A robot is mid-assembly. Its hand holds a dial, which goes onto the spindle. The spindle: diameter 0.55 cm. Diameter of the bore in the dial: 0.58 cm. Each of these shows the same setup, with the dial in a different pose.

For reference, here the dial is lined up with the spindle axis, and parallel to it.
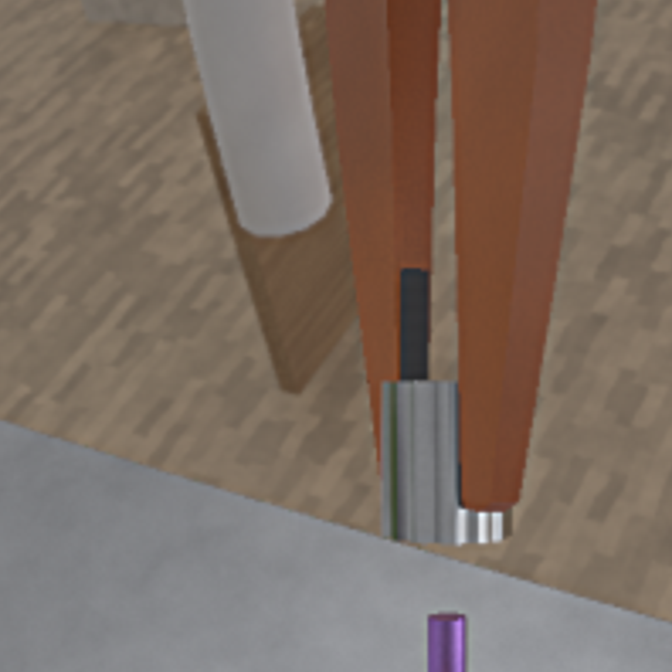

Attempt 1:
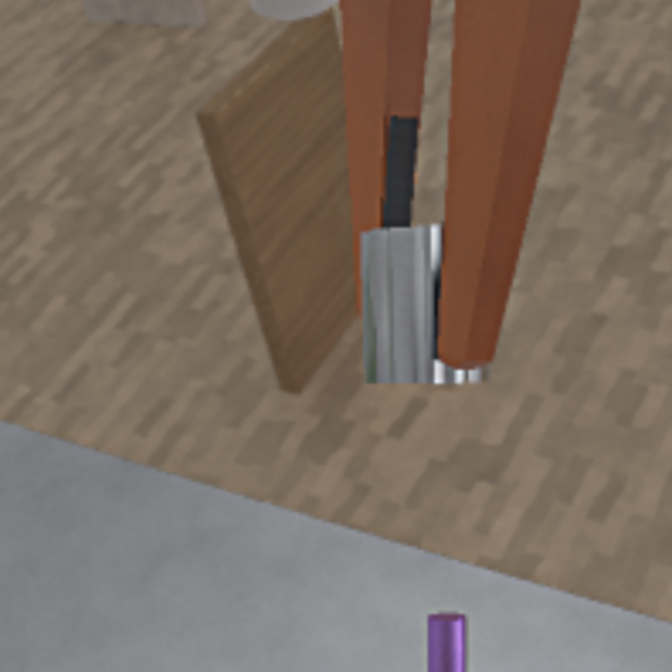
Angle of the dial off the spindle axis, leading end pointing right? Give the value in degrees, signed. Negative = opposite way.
+1
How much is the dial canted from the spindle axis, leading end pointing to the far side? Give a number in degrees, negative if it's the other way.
0
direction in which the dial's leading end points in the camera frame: [0.02, 1.00, 0.09]

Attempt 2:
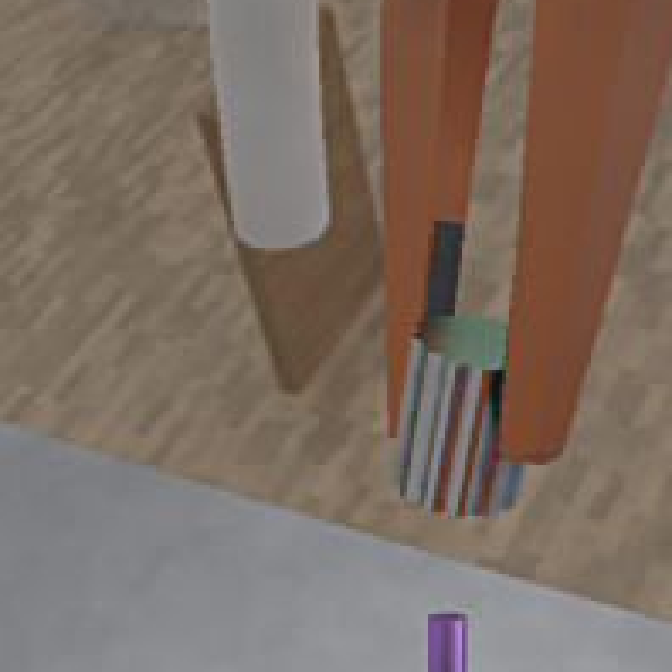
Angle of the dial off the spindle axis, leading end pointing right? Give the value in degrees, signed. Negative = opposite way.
-9
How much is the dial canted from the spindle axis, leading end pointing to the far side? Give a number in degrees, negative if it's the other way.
+24
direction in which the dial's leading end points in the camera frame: [-0.15, 0.87, 0.47]

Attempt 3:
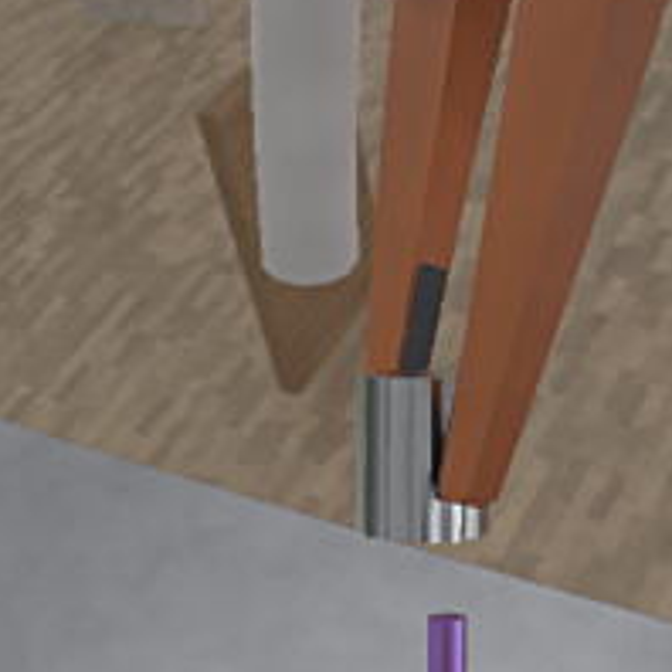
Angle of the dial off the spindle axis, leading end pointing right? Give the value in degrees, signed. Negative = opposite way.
-1
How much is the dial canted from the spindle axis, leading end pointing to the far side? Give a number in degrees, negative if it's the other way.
+4
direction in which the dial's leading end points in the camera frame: [-0.02, 0.99, 0.15]

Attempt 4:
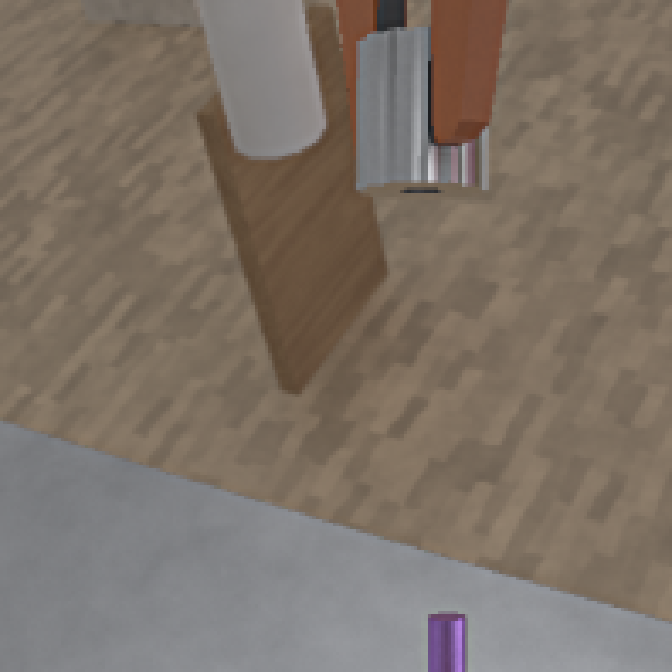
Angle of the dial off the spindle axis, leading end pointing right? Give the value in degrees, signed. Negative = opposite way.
0
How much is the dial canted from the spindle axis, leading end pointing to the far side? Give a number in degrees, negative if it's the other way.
0
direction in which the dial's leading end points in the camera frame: [0.00, 1.00, 0.08]

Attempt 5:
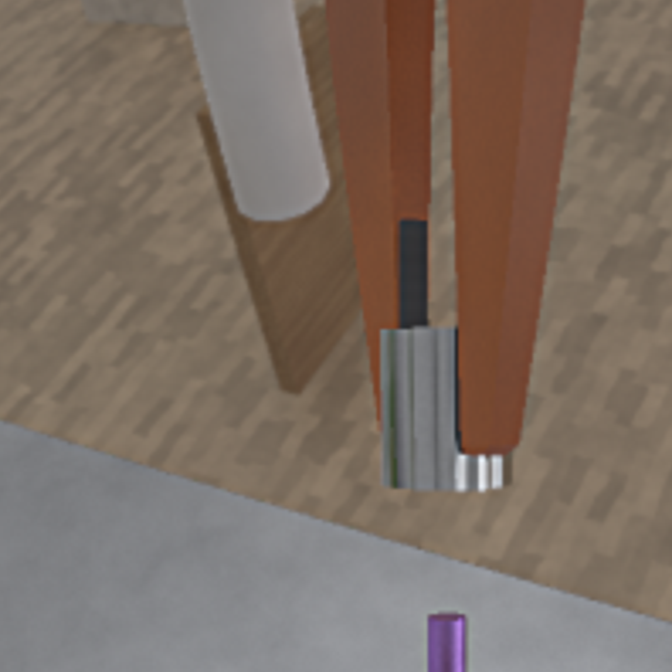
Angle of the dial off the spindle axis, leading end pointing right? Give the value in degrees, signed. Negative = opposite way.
0
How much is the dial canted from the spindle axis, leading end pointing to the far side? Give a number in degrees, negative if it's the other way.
0
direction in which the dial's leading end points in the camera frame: [0.01, 1.00, 0.09]

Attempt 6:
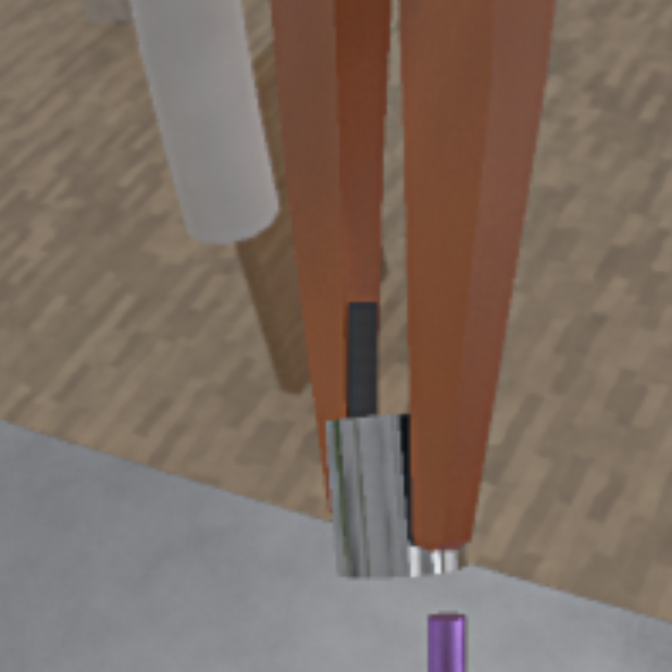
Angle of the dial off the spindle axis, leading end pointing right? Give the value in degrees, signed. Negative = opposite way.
+4
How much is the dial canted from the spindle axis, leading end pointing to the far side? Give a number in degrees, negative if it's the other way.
-4
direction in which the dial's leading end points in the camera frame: [0.08, 1.00, 0.01]

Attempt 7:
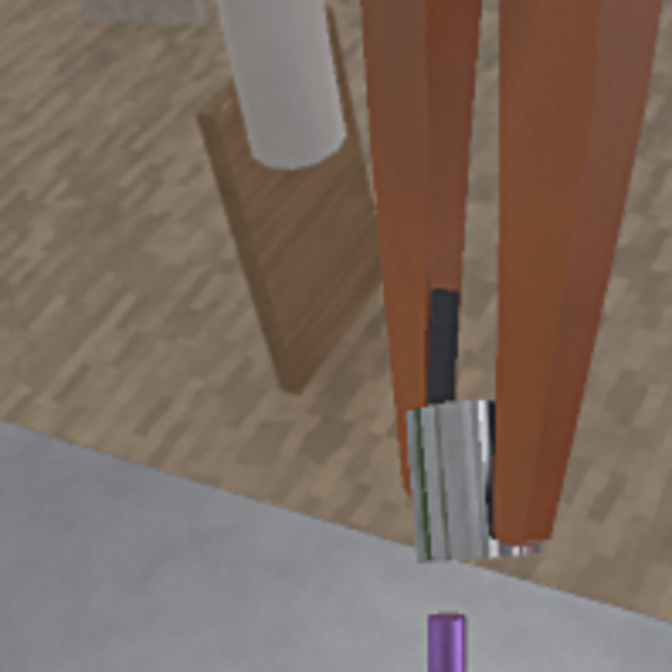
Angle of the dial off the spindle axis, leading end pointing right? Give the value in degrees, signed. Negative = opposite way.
+5
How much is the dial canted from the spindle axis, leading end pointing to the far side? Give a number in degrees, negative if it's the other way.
-9
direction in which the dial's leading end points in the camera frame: [0.08, 0.99, -0.07]
